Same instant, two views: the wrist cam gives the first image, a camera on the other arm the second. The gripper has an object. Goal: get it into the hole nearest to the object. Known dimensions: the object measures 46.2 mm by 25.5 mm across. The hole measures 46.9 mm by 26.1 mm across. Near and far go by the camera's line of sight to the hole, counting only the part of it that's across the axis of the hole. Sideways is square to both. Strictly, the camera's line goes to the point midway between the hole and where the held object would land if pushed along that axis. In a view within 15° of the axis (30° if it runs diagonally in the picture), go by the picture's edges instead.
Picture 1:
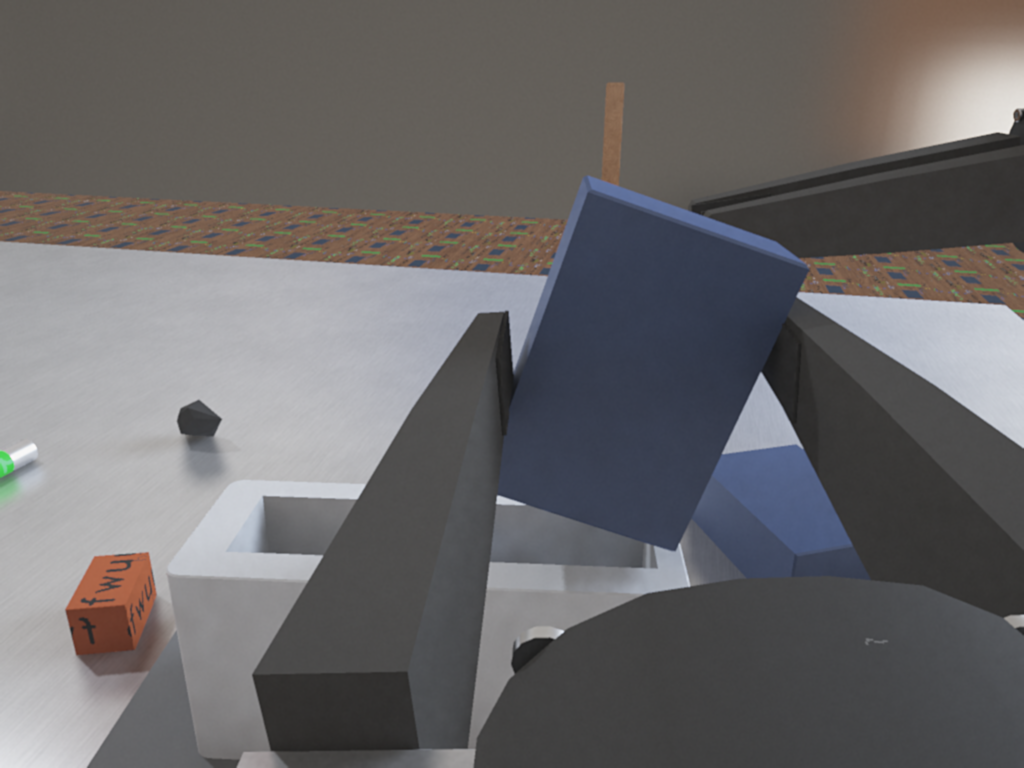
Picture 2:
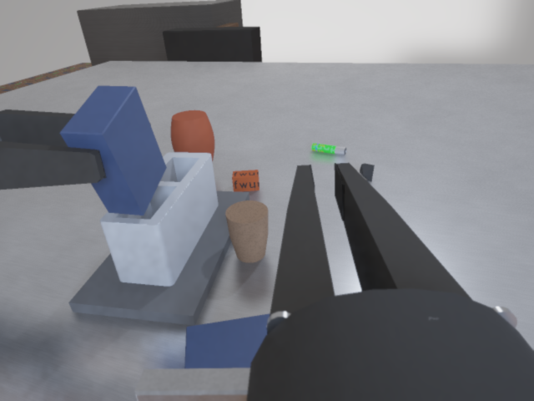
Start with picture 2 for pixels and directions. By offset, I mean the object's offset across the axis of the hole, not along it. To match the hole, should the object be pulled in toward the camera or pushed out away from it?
Pushed out
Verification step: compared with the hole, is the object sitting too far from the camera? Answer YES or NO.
NO
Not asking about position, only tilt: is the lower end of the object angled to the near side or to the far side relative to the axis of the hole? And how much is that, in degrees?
far side, 16.2°
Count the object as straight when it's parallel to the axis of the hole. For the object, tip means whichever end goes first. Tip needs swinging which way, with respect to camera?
Toward the camera.
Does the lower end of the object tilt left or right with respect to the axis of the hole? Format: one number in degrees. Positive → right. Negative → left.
+7.9
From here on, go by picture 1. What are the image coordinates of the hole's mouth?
(556, 533)
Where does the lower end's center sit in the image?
(576, 495)
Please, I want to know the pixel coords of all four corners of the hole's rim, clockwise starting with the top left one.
(466, 502), (647, 509), (658, 568), (454, 560)
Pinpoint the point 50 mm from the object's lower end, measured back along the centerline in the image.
(655, 302)
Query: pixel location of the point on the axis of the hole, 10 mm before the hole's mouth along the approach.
(557, 498)
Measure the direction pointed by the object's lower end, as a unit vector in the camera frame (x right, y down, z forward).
[-0.32, 0.88, 0.34]
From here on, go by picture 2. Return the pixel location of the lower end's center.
(139, 189)
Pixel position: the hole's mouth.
(148, 200)
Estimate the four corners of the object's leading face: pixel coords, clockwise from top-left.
(135, 167), (165, 168), (143, 215), (110, 212)
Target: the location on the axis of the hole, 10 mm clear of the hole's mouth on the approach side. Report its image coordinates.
(145, 189)
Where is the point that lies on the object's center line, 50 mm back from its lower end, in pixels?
(112, 134)
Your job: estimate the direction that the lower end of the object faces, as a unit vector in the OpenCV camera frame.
[0.08, 0.66, 0.75]
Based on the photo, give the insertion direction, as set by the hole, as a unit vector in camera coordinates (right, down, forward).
[0.06, 0.86, 0.51]
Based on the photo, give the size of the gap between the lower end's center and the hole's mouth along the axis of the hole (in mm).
11.9 mm
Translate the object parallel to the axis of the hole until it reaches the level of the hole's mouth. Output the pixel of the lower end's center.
(143, 204)
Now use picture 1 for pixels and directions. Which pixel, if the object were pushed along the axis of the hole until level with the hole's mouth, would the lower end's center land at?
(574, 538)
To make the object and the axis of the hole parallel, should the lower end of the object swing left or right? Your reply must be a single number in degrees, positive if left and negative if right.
-17.8
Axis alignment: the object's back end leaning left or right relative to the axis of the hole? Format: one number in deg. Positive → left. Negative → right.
-17.8
